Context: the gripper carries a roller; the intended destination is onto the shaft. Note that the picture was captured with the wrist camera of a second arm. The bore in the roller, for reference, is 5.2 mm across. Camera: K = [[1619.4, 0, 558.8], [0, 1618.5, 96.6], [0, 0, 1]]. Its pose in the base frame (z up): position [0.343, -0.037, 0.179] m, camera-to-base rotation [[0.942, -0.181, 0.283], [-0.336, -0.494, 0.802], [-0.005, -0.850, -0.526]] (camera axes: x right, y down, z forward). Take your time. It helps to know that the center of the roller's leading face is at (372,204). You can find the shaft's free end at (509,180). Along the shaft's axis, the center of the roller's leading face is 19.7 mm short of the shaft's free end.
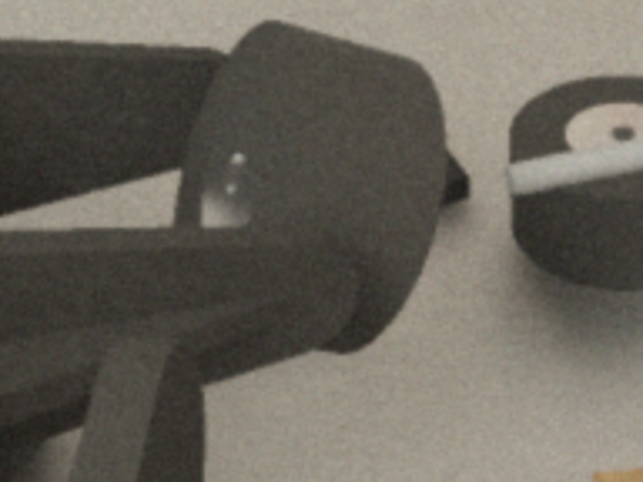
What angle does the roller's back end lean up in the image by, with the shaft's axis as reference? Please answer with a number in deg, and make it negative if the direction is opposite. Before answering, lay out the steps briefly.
Leading end at (372,204)
20 mm back along its center line: (235,173)
If it were straight, that would be at (224,234)
The difference has a component of 57.3 px up in the image
At about 7.66 px/mm, that's 57.3 / 7.66 = 7.5 mm
Its back end leans asin(7.5 / 20) = 22° that way, so its leading end points down in the image
Answer: 22

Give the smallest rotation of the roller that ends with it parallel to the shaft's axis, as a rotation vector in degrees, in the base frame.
[0, -28, -1]

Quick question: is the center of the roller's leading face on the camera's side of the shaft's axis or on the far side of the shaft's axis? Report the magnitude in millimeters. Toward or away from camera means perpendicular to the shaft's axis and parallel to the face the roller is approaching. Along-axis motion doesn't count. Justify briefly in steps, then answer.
Leading end at (372,204), shaft at (509,180)
Gap along the axis ≈ 19.7 mm
Pushed straight on, it lands at (510,176)
Its miss has a component of 1.9 px towards the camera
Scale that way ≈ 1.76 px/mm
Offset = 1.9 / 1.76 = 1.1 mm
Answer: 1.1 mm to the camera's side

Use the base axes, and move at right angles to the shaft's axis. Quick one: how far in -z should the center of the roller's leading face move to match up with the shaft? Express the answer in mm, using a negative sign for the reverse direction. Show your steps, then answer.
Move down in the image ≈ 0.6 mm, along [0.00, -0.59, -0.81]
Move away from the camera ≈ 1.1 mm, along [0.00, 0.81, -0.59]
z: 0.6 × -0.81 + 1.1 × -0.59 = -1.1 mm
Answer: 1.1

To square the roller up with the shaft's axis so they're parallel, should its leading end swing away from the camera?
no

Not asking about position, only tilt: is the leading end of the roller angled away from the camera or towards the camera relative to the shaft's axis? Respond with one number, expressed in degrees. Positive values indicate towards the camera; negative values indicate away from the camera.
-18

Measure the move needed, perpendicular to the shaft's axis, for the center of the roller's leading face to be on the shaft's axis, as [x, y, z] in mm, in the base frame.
[0.0, 0.5, -1.1]
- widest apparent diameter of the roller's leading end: 304 px
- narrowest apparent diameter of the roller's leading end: 131 px
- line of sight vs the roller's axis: 64°
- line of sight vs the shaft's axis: 76°
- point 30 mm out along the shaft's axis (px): (296,224)
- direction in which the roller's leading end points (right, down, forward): [0.82, 0.24, 0.51]
